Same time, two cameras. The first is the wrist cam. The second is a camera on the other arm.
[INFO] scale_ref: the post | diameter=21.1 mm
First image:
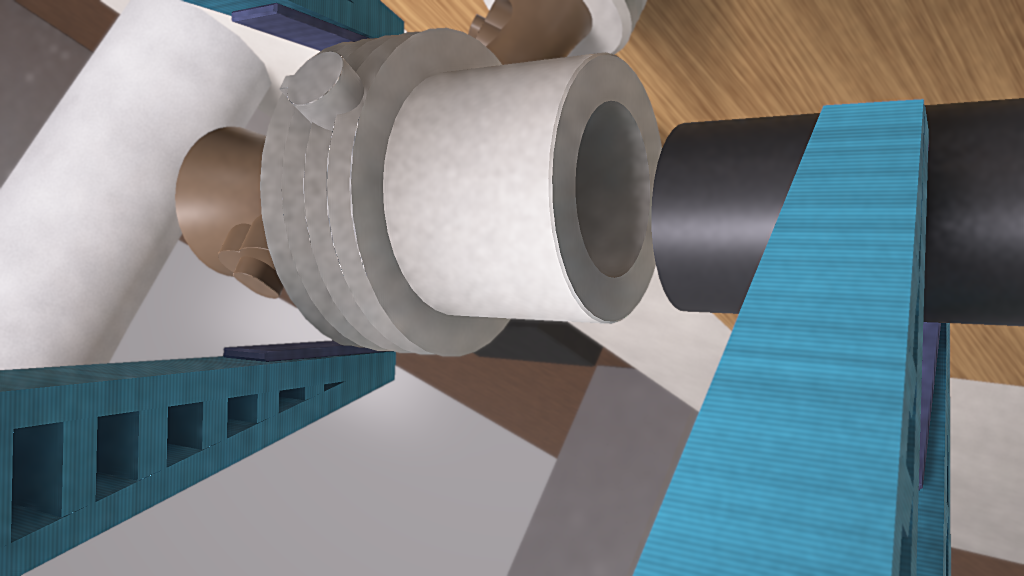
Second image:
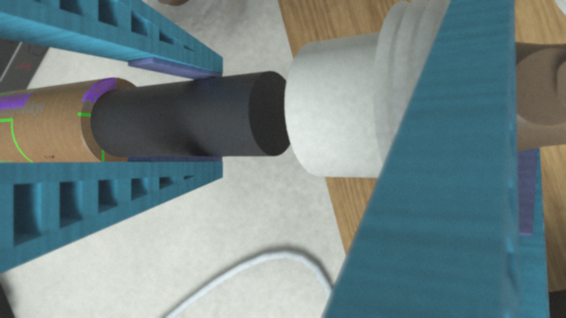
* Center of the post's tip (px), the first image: [687, 217]
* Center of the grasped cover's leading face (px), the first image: [615, 190]
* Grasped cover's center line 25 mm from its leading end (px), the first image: [448, 195]
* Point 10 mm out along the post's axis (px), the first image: [607, 219]
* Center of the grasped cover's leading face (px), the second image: [320, 109]
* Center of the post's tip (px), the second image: [274, 113]
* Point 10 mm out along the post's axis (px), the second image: [309, 111]
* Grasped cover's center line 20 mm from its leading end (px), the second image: [399, 104]
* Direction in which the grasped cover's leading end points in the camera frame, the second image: [-0.84, 0.00, 0.54]
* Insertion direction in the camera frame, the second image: [-0.84, 0.00, 0.54]
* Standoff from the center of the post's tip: 10.4 mm
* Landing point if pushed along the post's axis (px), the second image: [284, 112]
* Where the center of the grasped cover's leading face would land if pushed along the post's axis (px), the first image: [697, 187]

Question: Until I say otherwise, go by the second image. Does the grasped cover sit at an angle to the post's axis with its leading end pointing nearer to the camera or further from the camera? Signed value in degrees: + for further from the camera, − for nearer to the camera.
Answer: 0

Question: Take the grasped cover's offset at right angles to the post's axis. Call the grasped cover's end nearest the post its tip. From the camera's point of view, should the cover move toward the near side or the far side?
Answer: Toward the near side.

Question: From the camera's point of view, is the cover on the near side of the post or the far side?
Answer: The far side.

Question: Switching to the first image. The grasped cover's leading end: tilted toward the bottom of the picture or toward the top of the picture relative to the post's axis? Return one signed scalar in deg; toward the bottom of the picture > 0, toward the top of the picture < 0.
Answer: 0
